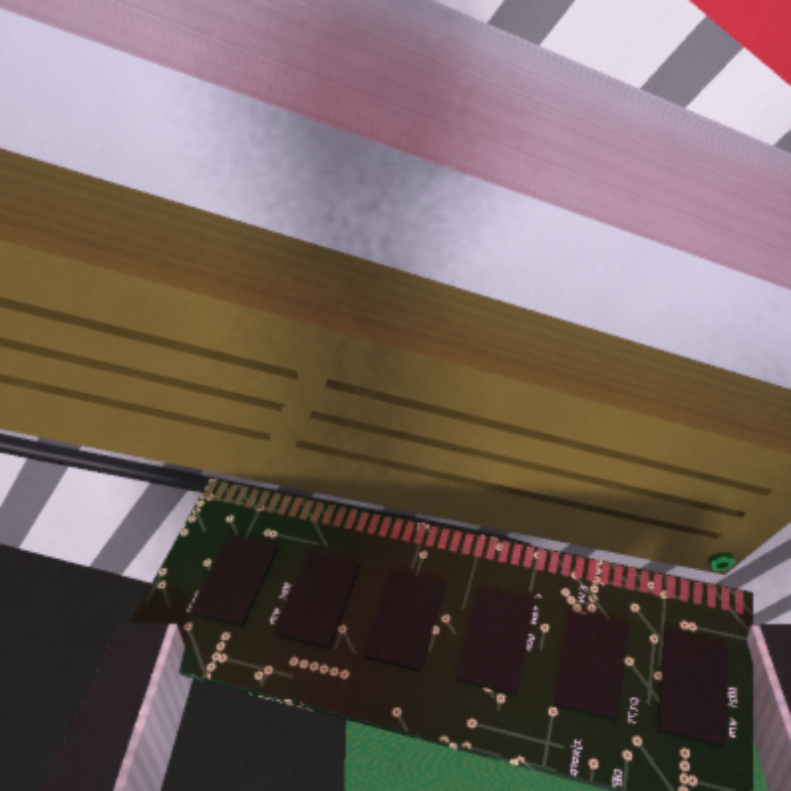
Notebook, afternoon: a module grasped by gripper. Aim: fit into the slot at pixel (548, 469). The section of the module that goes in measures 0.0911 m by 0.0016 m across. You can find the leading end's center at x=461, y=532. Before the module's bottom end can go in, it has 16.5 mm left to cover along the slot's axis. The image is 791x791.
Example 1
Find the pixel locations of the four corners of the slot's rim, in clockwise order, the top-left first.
x=323, y=413, x=739, y=511, x=733, y=516, x=319, y=420
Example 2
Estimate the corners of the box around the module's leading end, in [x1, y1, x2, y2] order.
[221, 480, 737, 593]
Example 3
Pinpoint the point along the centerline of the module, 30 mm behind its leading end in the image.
x=409, y=718
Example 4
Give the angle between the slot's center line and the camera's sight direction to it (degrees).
54 deg
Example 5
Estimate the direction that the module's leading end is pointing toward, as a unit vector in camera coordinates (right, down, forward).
[0.26, -0.70, 0.67]
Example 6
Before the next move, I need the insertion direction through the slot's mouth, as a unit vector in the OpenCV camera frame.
[-0.06, -0.69, 0.72]
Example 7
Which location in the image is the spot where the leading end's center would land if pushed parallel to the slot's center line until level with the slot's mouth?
x=455, y=453
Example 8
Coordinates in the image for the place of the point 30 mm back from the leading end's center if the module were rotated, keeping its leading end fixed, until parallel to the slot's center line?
x=478, y=722
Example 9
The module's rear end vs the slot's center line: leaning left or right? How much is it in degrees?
Left, 18 deg
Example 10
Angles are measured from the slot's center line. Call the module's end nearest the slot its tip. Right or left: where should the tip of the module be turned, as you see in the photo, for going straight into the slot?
left
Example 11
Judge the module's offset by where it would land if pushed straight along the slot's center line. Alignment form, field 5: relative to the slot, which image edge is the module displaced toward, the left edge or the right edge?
Left edge
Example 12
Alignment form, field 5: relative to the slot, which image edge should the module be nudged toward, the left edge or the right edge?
Right edge
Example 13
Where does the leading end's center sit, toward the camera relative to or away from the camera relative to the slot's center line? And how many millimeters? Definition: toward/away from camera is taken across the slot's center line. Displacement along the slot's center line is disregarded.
Toward, 8.5 mm
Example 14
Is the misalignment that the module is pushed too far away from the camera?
No
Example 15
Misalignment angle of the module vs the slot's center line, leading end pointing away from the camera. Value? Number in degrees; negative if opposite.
0
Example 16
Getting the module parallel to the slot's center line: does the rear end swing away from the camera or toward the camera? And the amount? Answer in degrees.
0 deg
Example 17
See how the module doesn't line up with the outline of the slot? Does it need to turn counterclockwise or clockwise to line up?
clockwise
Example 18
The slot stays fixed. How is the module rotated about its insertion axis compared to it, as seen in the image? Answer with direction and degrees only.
counterclockwise 26 degrees
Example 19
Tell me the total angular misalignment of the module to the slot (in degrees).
18 deg
